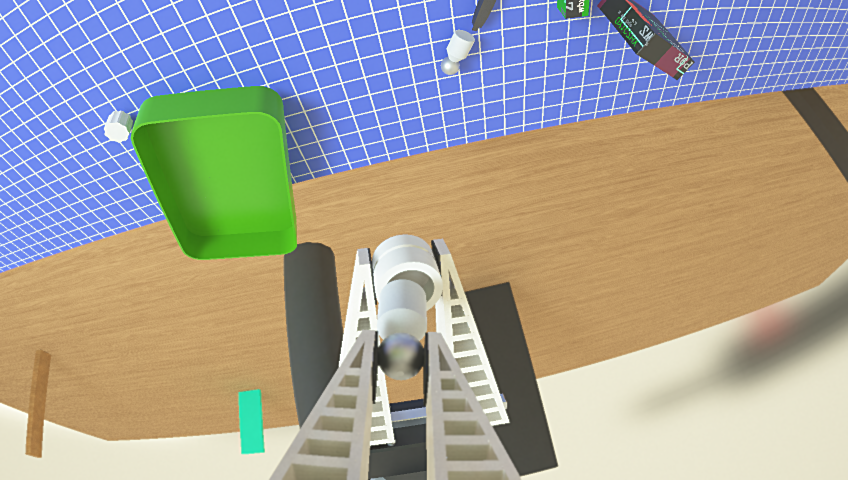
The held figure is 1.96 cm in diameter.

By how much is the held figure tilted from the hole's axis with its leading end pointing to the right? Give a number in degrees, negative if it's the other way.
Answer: 8.7
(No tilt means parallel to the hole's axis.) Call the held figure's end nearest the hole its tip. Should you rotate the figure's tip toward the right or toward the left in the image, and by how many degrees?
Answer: Toward the left, 8.7°
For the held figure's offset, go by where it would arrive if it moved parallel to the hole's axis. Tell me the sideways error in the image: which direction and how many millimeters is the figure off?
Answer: Left, 3.5 mm
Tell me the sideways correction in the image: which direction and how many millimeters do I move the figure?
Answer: Right, 3.5 mm
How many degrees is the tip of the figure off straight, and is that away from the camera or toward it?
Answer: 1.8°, away from the camera
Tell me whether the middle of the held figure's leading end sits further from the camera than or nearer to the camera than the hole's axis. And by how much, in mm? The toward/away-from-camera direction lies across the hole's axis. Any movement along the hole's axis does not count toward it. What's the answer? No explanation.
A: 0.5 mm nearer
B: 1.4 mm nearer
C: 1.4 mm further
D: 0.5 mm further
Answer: C
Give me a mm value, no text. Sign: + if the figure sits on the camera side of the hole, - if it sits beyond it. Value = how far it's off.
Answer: -1.4
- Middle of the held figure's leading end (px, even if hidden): (402, 297)
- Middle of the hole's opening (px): (409, 290)
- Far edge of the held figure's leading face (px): (406, 314)
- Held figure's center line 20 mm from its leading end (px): (401, 329)
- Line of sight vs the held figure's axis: 38.1 degrees
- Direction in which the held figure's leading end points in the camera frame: [-0.01, -0.52, 0.86]
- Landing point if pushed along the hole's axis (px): (402, 294)
